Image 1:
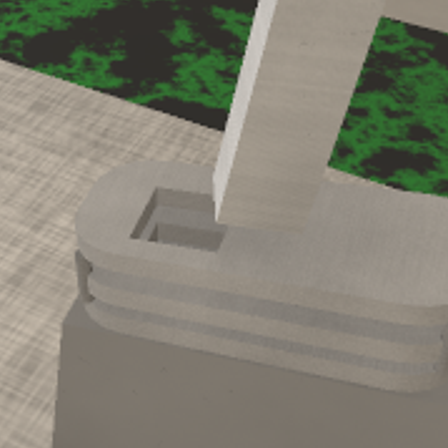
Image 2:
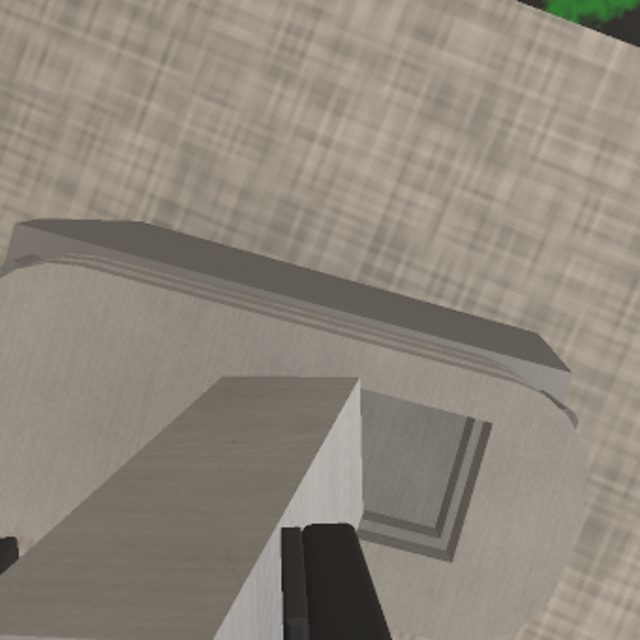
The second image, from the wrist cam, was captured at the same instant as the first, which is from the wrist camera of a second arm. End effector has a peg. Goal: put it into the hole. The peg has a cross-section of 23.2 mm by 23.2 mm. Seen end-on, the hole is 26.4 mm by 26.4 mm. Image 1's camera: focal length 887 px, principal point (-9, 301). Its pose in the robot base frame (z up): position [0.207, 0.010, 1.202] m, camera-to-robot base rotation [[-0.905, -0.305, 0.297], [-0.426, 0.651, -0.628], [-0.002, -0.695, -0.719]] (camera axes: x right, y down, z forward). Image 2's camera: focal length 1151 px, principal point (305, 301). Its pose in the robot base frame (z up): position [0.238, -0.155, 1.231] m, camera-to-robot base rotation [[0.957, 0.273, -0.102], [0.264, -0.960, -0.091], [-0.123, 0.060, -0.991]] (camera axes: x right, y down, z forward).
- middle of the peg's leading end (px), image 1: (255, 204)
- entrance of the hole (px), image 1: (185, 218)
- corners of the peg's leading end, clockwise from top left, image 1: (213, 176), (293, 187), (302, 234), (215, 223)
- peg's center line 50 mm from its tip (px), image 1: (307, 35)
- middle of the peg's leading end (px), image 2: (292, 444)
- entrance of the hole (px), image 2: (401, 475)
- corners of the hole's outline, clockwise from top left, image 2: (350, 385), (493, 423), (452, 563), (310, 526)
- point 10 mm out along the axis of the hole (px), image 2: (408, 490)
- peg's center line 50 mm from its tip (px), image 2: (222, 552)
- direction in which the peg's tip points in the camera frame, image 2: [0.16, -0.15, 0.98]
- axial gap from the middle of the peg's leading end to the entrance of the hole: 10.6 mm
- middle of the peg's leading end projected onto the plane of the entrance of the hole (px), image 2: (291, 430)
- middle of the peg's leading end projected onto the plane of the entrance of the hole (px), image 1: (254, 234)

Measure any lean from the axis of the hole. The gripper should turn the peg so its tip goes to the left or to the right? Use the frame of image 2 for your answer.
So the tip goes to the left.

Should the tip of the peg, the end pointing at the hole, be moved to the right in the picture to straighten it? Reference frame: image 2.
No

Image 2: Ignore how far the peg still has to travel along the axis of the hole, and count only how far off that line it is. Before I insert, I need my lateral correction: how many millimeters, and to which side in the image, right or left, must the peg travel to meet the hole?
19.7 mm, right

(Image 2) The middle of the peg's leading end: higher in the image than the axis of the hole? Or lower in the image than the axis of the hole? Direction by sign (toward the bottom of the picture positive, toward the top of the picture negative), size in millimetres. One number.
-8.2

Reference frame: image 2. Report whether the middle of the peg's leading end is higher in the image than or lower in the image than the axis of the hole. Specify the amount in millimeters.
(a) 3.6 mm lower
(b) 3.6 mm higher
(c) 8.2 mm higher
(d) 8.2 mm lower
c

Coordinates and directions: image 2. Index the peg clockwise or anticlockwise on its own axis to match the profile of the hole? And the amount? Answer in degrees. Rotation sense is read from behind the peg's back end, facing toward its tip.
clockwise, 17°

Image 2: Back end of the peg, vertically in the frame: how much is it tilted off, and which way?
3°, down

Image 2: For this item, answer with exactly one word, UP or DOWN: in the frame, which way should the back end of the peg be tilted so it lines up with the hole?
UP

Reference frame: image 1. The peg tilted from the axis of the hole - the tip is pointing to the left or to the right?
left
